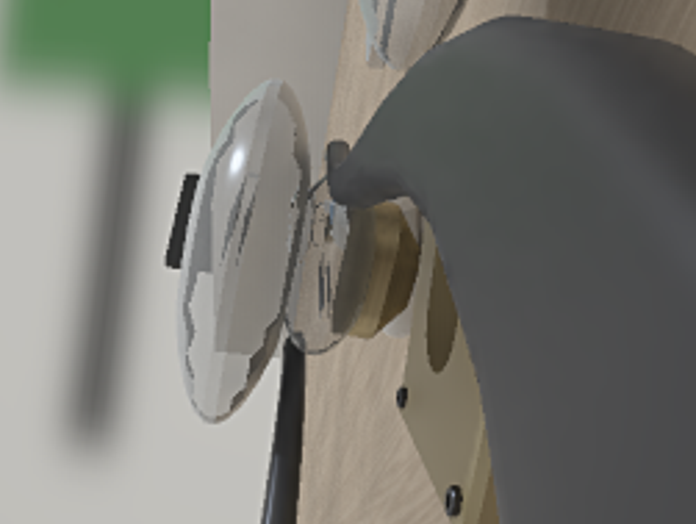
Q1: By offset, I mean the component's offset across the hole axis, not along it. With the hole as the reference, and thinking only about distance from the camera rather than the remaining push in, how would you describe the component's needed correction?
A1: Closer to the camera
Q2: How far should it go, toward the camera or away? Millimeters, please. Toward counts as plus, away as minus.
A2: +11 mm
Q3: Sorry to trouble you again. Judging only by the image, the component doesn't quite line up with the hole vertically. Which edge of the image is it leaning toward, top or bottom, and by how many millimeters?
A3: Top, 1 mm
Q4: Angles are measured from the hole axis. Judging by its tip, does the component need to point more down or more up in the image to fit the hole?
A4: up
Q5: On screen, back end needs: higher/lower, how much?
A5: Lower, 5°
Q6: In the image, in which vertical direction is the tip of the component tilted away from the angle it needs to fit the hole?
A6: Down
